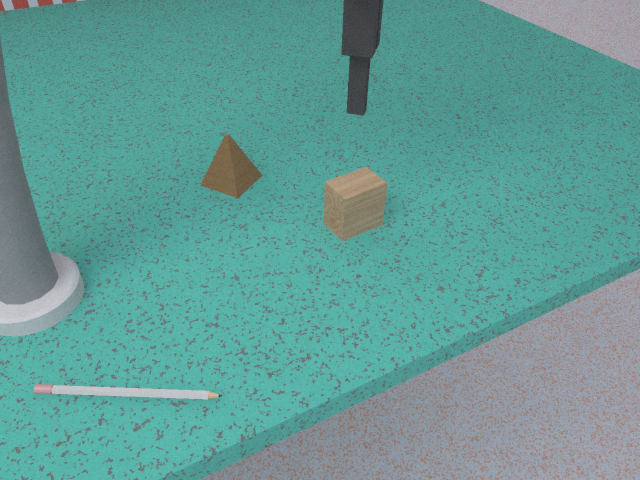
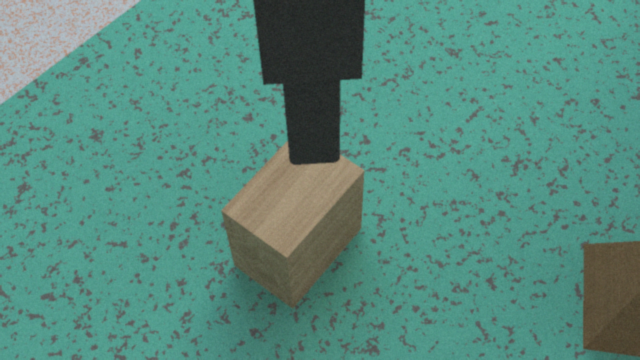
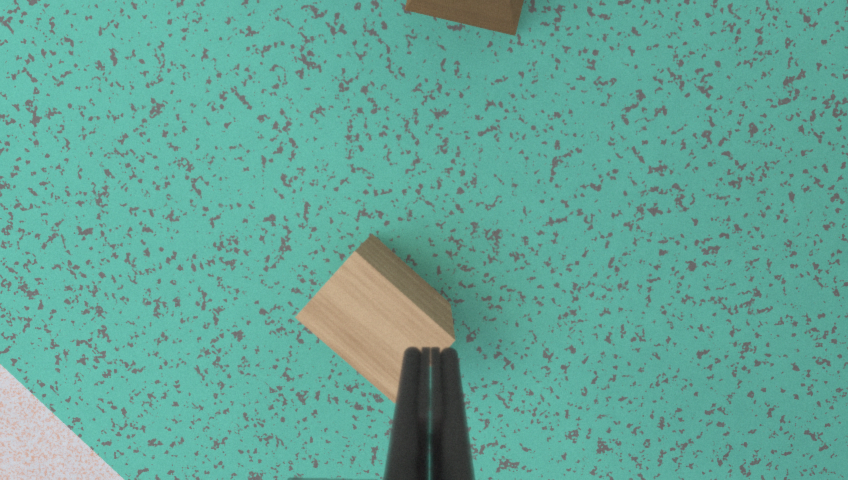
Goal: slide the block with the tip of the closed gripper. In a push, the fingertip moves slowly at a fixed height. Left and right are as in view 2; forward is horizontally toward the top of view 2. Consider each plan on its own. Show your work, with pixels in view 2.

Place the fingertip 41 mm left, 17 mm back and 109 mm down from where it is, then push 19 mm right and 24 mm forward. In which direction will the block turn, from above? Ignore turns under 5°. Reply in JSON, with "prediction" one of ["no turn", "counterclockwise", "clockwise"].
Center of mass: (296, 220)
Path: (229, 311) to (273, 261)
The line of the push goes through the center of mass.
That leaves almost no lever to turn it.
Answer: {"prediction": "no turn"}

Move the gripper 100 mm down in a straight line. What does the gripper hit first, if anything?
Path of the gripper's tip: (313, 147) to (318, 267)
Height above the table: 123 mm to 23 mm
After 69 mm, a finger hits the block at (305, 237).
Answer: The block

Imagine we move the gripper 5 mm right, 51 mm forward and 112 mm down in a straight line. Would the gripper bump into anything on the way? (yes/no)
Path of the gripper's tip: (313, 147) to (328, 183)
Height above the table: 123 mm to 11 mm
After 75 mm, a finger hits the block at (343, 171).
Answer: yes
